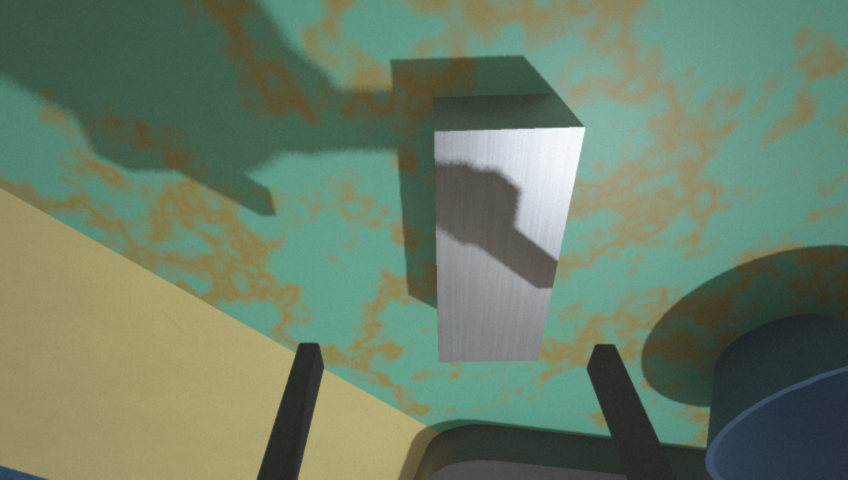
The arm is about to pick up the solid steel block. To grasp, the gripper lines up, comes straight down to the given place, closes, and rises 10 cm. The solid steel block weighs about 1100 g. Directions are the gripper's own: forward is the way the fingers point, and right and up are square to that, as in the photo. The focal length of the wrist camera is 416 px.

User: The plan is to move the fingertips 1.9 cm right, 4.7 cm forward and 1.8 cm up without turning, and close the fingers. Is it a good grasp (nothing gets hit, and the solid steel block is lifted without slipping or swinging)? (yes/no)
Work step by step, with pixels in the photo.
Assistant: Open fingertips: (389, 226) and (612, 227)
Their height above the table: 1.3 cm
Way in: clear.
The fingers overlap it by 1.9 cm from their tips.
Width at the pads: 4.2 cm
Once gripped, the pads press on it head-on.
Weight: about 1100 g
Center of mass: (491, 243), 0.6 cm horizontally from the middle of where it's gripped
The pads can hold that.
Answer: yes
